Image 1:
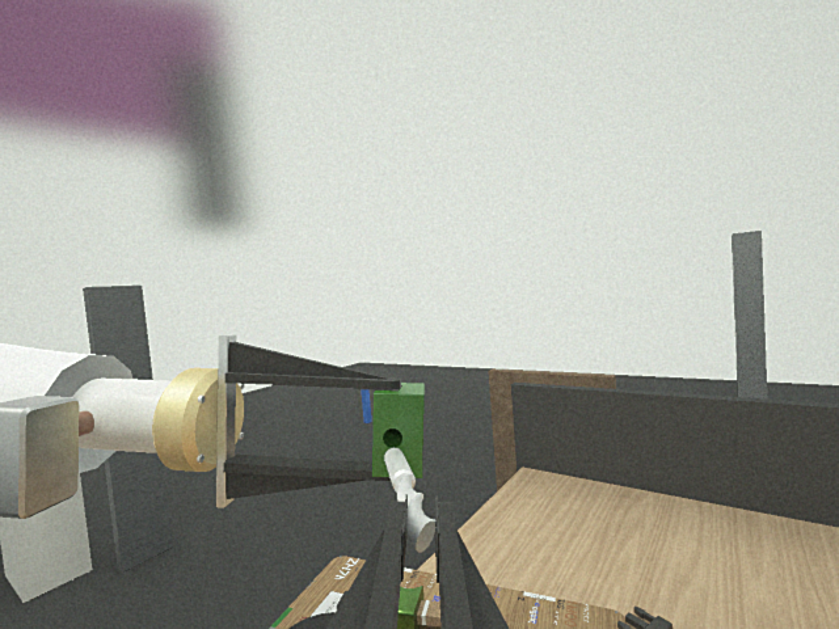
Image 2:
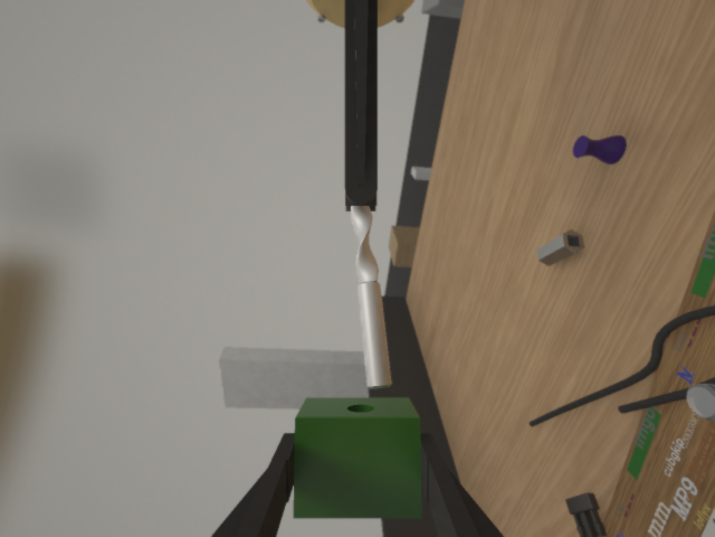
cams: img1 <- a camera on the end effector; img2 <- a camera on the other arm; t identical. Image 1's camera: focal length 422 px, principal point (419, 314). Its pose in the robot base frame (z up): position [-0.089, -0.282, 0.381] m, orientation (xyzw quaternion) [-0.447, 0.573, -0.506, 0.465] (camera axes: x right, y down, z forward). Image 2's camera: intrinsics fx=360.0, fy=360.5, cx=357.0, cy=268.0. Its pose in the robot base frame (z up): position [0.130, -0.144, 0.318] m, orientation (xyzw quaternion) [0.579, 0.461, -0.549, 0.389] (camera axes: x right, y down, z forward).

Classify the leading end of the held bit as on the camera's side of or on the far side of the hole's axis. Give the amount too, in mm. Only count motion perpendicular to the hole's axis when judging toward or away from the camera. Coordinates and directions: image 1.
7 mm to the far side
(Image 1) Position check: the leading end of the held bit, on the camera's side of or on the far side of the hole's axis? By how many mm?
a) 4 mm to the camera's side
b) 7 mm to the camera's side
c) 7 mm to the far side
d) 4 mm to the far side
c
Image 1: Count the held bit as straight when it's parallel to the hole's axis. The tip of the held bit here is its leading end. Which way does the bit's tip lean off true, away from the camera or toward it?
Away
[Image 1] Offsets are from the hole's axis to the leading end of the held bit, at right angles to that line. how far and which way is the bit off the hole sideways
3 mm right
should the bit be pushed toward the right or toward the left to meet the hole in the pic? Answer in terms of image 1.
toward the left
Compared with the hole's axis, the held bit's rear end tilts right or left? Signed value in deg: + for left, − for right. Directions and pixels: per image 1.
-8.6
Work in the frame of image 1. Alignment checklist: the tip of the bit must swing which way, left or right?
right
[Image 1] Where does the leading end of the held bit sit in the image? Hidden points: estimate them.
(393, 457)
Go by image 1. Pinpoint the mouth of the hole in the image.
(392, 438)
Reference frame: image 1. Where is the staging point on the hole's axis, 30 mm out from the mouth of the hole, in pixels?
(388, 456)
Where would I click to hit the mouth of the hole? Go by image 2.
(360, 408)
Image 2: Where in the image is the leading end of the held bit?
(379, 387)
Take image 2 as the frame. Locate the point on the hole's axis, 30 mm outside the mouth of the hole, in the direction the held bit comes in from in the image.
(360, 333)
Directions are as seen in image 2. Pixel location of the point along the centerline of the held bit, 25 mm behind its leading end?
(373, 327)
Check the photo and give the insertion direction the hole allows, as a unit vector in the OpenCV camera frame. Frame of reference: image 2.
[0.00, 1.00, -0.10]
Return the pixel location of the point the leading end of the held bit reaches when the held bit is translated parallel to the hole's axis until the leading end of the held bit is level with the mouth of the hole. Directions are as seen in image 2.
(379, 407)
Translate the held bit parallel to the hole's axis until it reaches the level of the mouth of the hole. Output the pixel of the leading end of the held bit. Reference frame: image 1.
(394, 452)
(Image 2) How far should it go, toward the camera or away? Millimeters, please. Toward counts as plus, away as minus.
+2 mm
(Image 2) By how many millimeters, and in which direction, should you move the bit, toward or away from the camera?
2 mm toward the camera
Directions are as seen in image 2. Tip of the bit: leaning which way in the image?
Right
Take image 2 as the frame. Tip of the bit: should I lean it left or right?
Left.
